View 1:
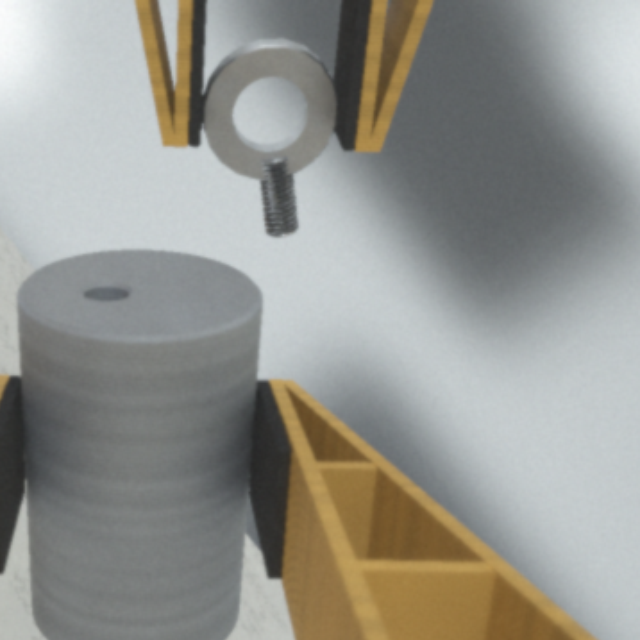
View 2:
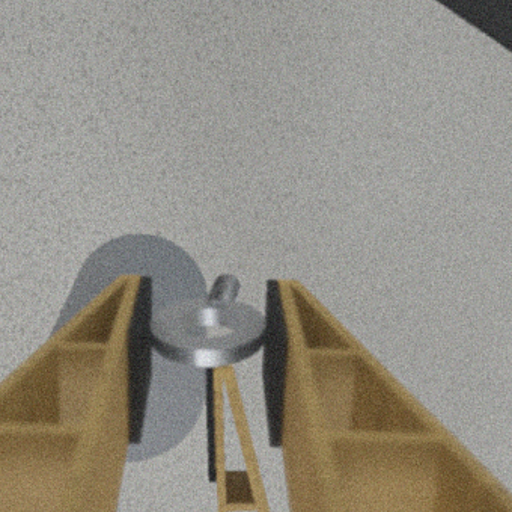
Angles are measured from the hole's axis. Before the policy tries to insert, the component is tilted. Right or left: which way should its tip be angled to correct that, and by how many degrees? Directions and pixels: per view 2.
Left, 10 degrees
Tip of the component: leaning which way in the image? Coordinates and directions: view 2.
Right
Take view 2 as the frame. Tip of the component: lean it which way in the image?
Left
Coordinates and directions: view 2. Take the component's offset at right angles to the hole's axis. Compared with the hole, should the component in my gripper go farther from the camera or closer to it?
It should go farther from the camera.
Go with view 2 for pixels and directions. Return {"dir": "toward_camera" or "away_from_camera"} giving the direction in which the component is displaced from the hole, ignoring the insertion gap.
{"dir": "toward_camera"}
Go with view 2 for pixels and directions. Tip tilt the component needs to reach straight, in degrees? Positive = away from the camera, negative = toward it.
+8°
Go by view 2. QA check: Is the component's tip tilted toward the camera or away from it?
The tip is tilted 8° toward the camera.
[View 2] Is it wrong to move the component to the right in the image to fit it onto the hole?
Yes
